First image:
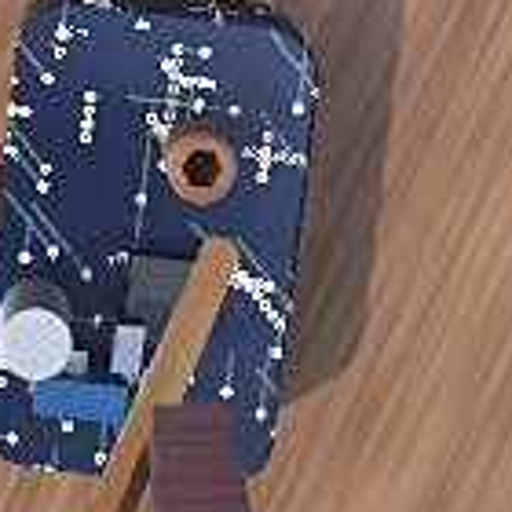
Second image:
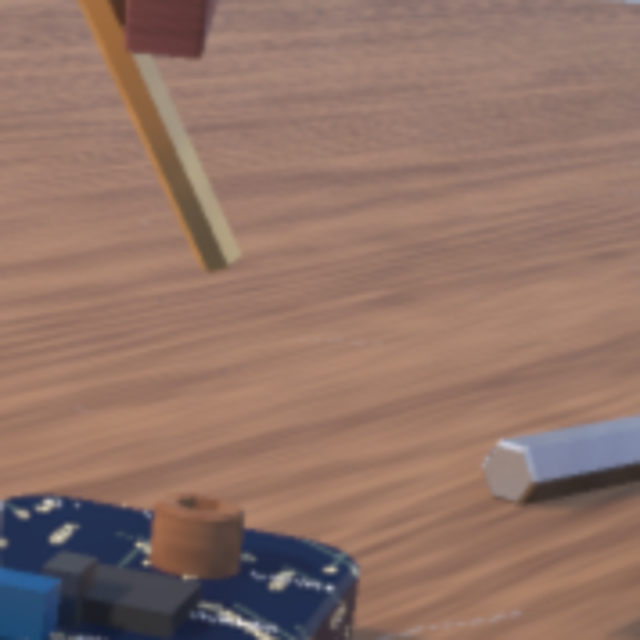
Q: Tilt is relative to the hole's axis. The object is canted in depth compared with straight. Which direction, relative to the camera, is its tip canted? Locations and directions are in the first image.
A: Toward the camera

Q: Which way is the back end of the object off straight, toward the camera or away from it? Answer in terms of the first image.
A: Away from the camera, by 16°.

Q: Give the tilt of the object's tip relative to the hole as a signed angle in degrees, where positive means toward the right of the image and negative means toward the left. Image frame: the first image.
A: +31°

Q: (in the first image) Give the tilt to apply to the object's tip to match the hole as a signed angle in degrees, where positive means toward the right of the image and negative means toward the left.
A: -31°

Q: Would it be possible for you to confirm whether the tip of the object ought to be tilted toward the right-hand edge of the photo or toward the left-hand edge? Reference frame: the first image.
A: It ought to be tilted toward the left-hand edge.
